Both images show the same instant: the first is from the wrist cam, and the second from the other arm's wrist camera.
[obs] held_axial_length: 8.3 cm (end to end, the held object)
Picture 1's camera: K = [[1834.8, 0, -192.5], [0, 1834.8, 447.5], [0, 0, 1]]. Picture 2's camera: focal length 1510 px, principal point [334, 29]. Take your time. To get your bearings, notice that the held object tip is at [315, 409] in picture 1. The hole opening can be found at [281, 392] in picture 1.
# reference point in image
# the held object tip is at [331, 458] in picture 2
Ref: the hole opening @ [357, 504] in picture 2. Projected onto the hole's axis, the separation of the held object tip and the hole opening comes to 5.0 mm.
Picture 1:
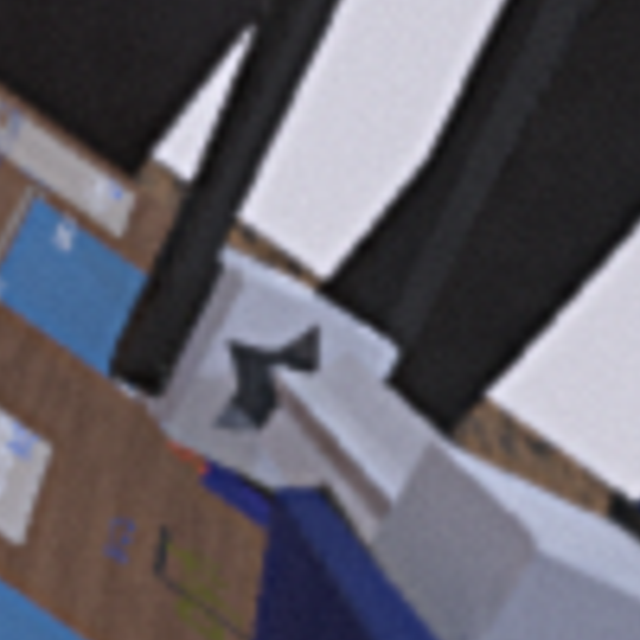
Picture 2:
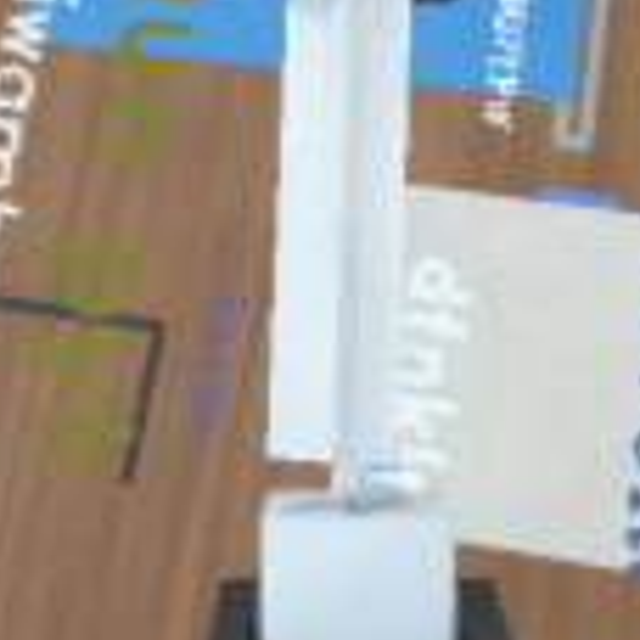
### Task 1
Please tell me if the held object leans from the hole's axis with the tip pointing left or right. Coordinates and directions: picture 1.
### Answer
Right
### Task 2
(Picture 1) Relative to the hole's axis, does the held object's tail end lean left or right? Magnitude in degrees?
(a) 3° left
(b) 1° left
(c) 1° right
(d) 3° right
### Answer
a
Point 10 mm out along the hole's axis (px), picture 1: [303, 414]
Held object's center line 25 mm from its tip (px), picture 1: [371, 470]
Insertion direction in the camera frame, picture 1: [0.00, -0.27, 0.96]
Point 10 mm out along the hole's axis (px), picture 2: [356, 411]
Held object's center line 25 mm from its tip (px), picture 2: [340, 230]
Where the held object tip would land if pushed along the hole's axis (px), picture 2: [331, 505]
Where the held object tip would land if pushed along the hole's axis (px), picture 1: [304, 398]
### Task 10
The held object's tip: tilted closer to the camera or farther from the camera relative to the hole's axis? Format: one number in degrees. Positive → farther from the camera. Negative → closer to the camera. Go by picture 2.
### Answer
-1
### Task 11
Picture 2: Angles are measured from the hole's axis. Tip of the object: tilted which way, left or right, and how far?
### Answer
2° to the left
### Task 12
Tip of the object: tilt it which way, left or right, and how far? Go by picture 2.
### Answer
2° to the right
